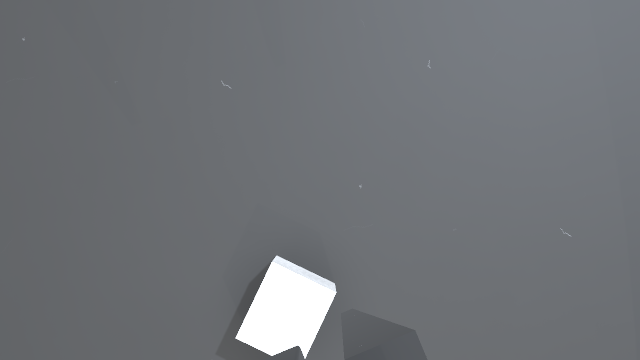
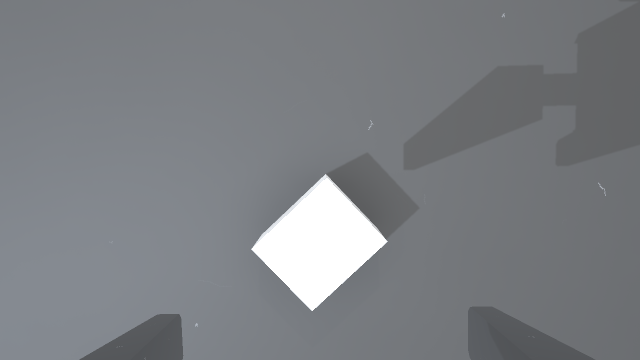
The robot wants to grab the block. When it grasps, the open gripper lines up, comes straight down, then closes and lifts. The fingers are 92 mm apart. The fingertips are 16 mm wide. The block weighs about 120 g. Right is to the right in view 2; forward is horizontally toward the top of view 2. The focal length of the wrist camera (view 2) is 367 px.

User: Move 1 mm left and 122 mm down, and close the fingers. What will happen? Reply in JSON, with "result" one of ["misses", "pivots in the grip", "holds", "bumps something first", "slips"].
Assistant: {"result": "holds"}
